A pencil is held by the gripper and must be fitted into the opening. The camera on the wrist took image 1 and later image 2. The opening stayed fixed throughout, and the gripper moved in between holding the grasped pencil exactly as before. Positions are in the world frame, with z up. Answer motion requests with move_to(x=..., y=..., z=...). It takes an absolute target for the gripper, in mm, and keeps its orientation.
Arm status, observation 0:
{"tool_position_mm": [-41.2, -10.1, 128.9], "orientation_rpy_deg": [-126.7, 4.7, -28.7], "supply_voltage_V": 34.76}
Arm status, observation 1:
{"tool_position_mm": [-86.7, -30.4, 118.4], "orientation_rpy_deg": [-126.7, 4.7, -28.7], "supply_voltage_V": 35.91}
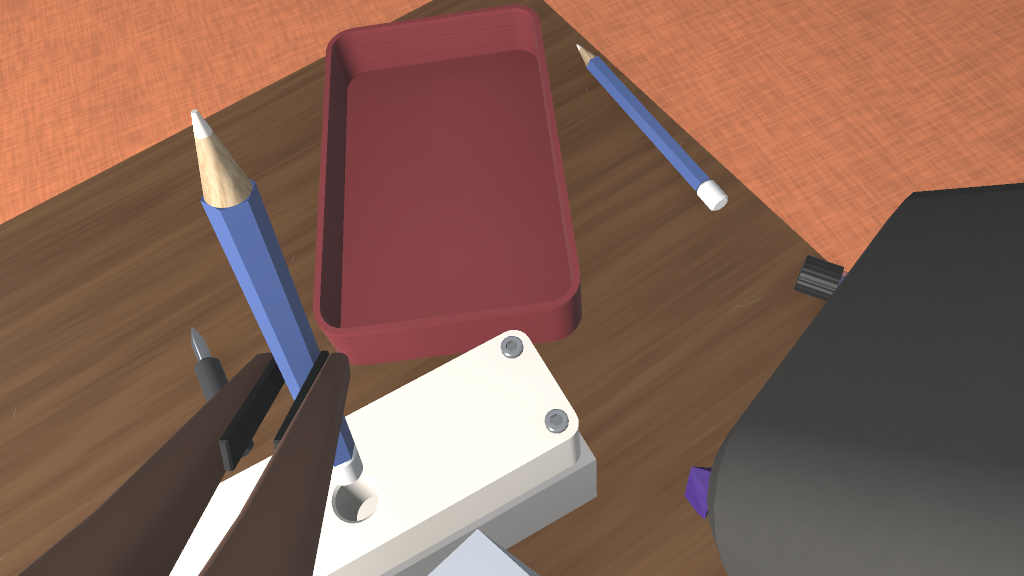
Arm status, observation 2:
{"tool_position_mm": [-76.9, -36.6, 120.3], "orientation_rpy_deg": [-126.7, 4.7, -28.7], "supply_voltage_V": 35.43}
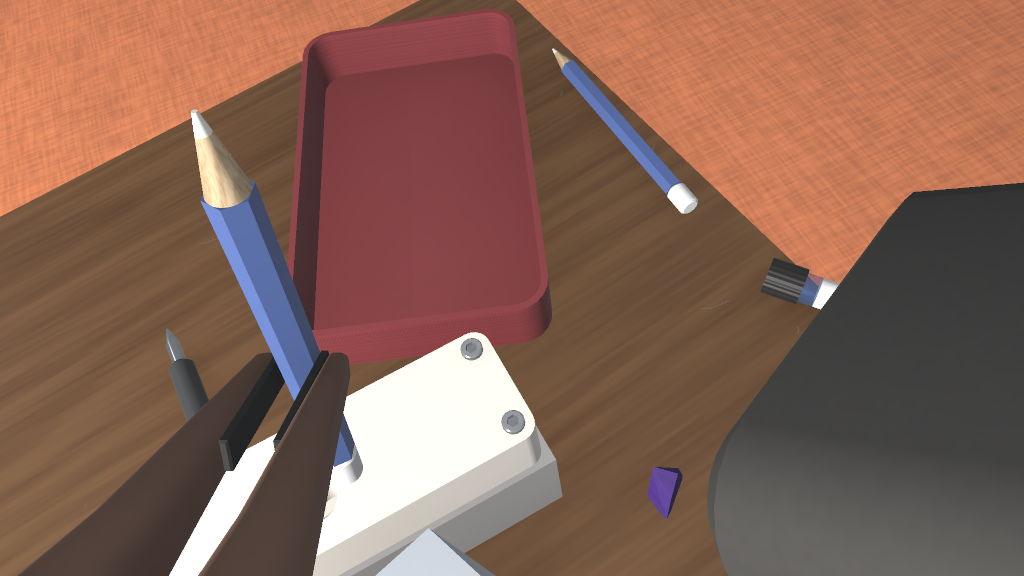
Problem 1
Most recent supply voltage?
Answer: 35.43 V

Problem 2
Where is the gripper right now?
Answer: [-76.9, -36.6, 120.3]

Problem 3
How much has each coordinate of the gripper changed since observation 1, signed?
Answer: [9.8, -6.2, 1.9]

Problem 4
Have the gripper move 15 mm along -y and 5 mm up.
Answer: move_to(x=-76.9, y=-51.6, z=125.3)
